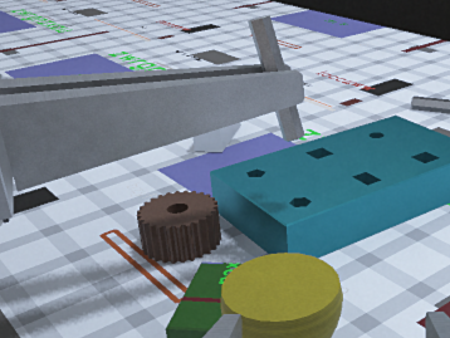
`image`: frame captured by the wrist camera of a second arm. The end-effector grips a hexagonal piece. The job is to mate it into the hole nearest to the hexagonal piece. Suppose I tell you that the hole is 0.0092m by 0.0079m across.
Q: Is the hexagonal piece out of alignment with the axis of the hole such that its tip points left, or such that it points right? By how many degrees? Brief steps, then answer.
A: Tip at (294, 138)
30 mm back along its center line: (271, 62)
If it were straight, that would be at (290, 61)
The difference has a component of 18.5 px left
At about 2.73 px/mm, that's 18.5 / 2.73 = 6.8 mm
Its top leans asin(6.8 / 30) = 13° that way, so its tip points right
So: Right, 13°

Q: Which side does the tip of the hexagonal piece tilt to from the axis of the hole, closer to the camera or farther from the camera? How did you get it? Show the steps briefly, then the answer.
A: If it were straight, the hexagonal piece would be seen about 68° from end-on
It's seen about 77° from end-on
Its top leans 77 - 68 = 9° farther from the camera, so its tip points closer to the camera
So: Closer

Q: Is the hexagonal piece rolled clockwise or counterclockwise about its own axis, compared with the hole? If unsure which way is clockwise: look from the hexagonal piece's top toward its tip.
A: Clockwise
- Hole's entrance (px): (300, 202)
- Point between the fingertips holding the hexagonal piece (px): (296, 81)
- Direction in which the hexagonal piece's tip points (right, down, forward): [0.26, 0.92, 0.29]
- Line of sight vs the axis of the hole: 62°
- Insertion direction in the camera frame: [0.02, 0.90, 0.43]
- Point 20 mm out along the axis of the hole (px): (297, 156)
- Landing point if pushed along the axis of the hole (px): (298, 203)
